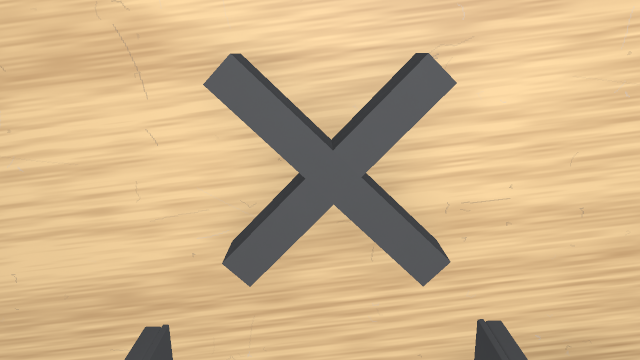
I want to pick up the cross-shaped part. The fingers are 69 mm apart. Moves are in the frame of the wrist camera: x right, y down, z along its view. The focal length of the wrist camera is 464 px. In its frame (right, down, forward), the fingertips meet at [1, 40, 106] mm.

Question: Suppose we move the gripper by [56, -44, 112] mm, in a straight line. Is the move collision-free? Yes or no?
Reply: Yes

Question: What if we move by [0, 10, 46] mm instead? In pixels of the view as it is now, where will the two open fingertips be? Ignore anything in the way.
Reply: [217, 333] and [427, 330]
